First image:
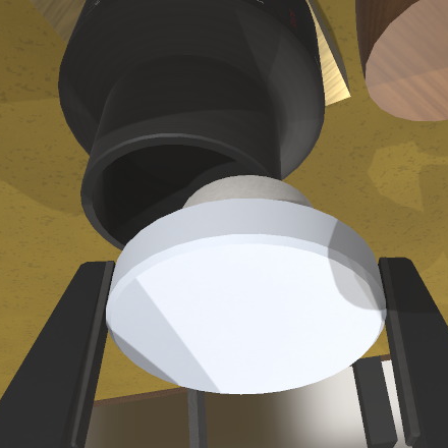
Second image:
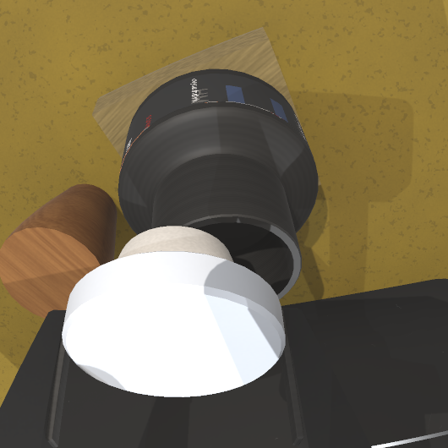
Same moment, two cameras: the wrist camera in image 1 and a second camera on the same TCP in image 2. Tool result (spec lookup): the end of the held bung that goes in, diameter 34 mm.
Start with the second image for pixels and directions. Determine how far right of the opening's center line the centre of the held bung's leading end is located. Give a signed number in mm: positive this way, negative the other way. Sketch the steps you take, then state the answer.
Leading end at x=175, y=265, opening at x=226, y=273
Gap along the axis ≈ 0.8 mm
Pushed straight in, it lands at x=175, y=263
Its miss has a component of 50.2 px left
Scale that way ≈ 4.02 px/mm
Offset = 50.2 / 4.02 = 12.5 mm
So: -12.5

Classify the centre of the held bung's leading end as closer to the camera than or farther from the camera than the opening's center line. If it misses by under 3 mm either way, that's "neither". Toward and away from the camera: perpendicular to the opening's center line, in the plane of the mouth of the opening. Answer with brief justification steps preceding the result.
The second image: leading end at x=175, y=265, opening at x=226, y=273
The first image: leading end at x=248, y=225, opening at x=183, y=210
Let g be the gap along the axis, d the offset away from the second image's camera, and s the offset to the right in the second image
s ≈ -12.5 mm
In the second image it looks -2.9 mm out along the axis: 0.75 g + 0.65 d + 0.05 s = -2.9
In the first image it looks 1.5 mm out along the axis: 0.75 g - 0.64 d + 0.15 s = 1.5
Solving: g = 0.8 mm, d = -4.4 mm
So: closer

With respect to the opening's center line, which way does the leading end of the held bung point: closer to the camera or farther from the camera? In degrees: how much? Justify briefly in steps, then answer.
If it were straight, the held bung would be seen about 48° from end-on
It's seen about 50° from end-on
Its back end leans 50 - 48 = 2° farther from the camera, so its leading end points closer to the camera
So: closer, 2°
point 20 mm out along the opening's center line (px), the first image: x=173, y=296
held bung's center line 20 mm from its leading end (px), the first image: x=248, y=308
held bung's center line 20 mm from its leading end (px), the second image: x=173, y=336
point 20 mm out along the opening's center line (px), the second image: x=231, y=340
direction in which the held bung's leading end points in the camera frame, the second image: [-0.02, -0.77, 0.64]
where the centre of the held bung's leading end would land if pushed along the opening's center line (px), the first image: x=248, y=222

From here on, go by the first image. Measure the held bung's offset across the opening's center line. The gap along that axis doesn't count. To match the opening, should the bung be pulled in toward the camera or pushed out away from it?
Pulled in

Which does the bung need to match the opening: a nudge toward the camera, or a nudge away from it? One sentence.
It needs a nudge toward the camera.
